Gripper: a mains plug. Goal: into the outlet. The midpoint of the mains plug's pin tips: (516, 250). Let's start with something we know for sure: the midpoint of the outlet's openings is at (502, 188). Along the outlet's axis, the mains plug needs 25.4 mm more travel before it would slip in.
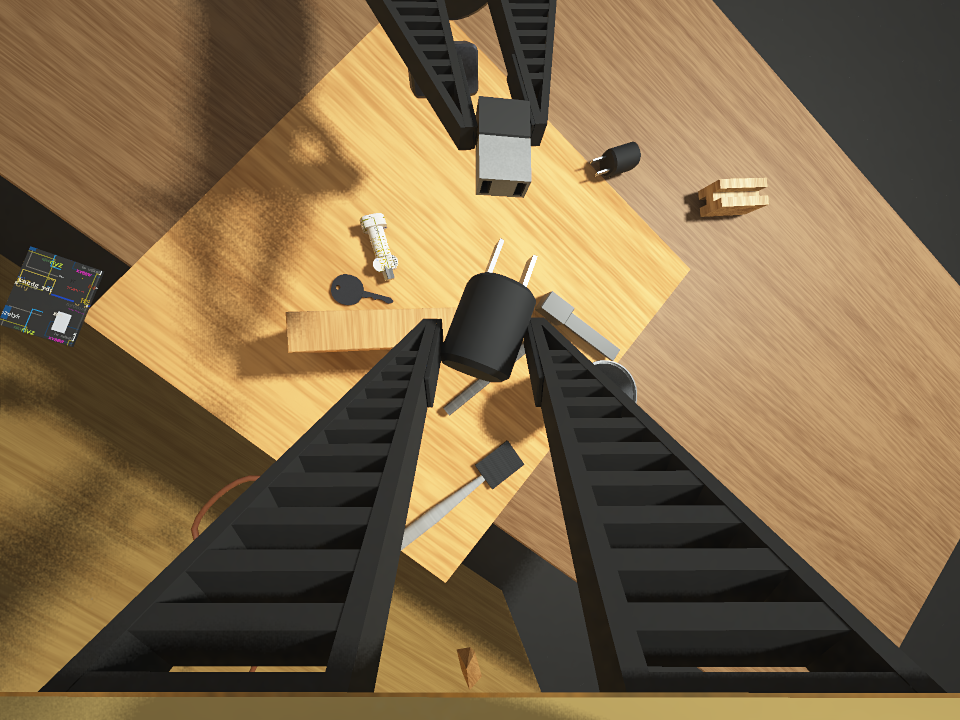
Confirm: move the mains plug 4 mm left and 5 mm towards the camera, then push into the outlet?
No. That move goes the wrong way. Tilt the mains plug's tail end 20 degrees right and 6 degrees away from the camera, pivoting on its leading end. Roll it 7 degrees counterclockwise, as seen from its tail end. Shift the mains plug 4 mm left and 5 mm away from the camera. Then push it straight in.

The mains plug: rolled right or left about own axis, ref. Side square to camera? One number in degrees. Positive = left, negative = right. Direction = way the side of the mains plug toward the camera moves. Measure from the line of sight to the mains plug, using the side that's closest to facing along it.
-12

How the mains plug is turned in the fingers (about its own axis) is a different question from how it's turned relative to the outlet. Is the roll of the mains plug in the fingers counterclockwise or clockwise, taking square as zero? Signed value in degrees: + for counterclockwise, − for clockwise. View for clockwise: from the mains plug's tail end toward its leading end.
-16
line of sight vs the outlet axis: 60 degrees
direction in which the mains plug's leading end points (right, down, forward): [0.34, -0.93, 0.15]
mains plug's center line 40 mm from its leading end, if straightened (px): (518, 365)
